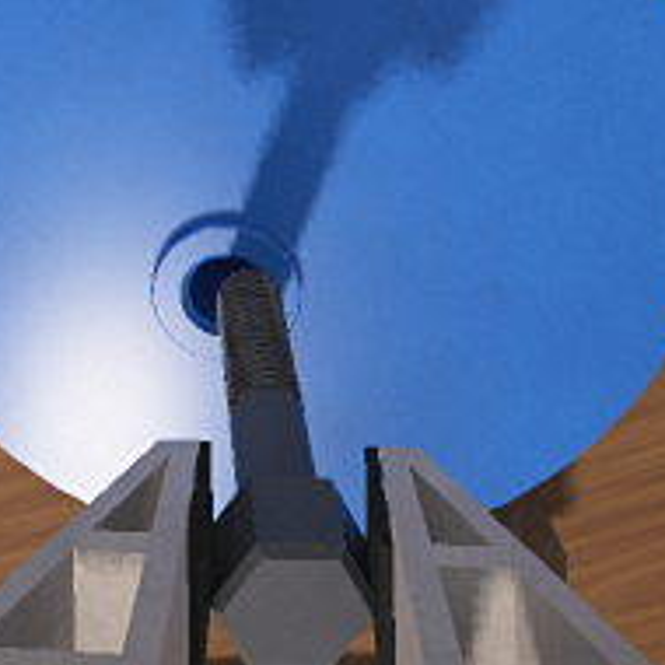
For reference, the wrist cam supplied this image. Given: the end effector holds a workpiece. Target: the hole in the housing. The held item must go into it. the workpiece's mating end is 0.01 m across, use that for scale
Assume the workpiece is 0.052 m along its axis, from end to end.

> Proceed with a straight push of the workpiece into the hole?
Not yet. Tilt the workpiece's back end 5° to the left, pivoting on its tip. Shift the workpiece 3.4 mm to the left. Then push it straight in.
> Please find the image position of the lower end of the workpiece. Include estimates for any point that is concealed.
x=248, y=297
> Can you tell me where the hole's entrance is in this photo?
x=226, y=295
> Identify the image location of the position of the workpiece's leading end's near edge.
x=249, y=268
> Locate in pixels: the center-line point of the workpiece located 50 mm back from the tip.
x=293, y=594
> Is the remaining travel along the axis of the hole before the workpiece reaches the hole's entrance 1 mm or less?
yes
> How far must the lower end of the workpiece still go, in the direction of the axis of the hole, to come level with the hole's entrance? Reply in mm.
0.6 mm
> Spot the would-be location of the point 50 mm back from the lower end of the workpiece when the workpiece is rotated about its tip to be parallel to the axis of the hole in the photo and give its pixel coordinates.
x=249, y=580
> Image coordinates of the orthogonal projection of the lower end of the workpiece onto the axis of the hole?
x=225, y=298
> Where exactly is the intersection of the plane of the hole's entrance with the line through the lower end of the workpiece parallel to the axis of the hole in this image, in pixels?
x=248, y=294
